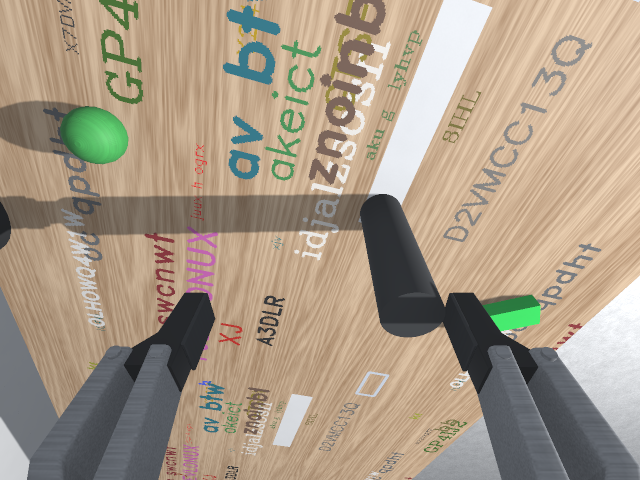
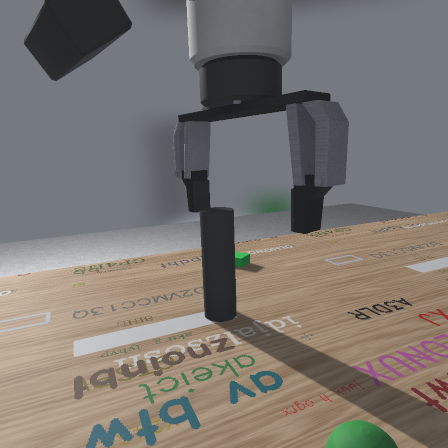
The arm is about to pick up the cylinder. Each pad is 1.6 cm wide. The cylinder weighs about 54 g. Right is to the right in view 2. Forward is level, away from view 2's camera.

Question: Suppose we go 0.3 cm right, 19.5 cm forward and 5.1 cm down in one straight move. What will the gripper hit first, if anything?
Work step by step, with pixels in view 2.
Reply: Path of the gripper's tip: [243, 219] to [238, 228]
Height above the table: 9.1 cm to 4.1 cm
Nothing is in the way.
Answer: Nothing
